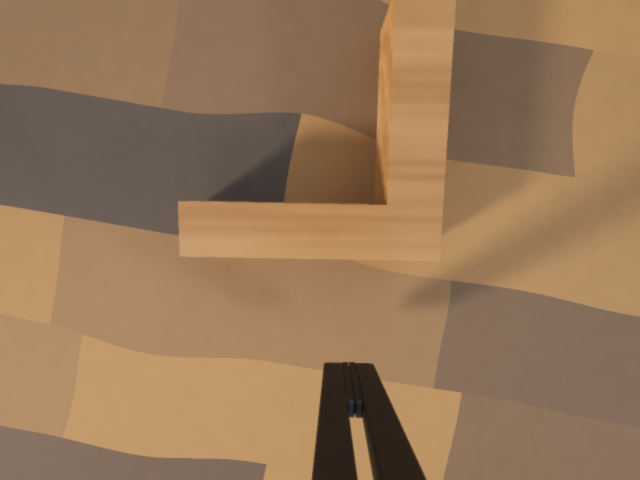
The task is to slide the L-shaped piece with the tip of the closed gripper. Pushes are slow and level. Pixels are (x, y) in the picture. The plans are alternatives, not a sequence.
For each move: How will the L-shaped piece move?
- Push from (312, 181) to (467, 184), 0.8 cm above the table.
It slides along with almost no turn.
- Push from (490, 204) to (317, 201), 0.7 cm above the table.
It slides, and turns clockwise by about 20° (seen from above).
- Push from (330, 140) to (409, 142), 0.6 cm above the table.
It slides, and turns clockwise by about 15° (seen from above).
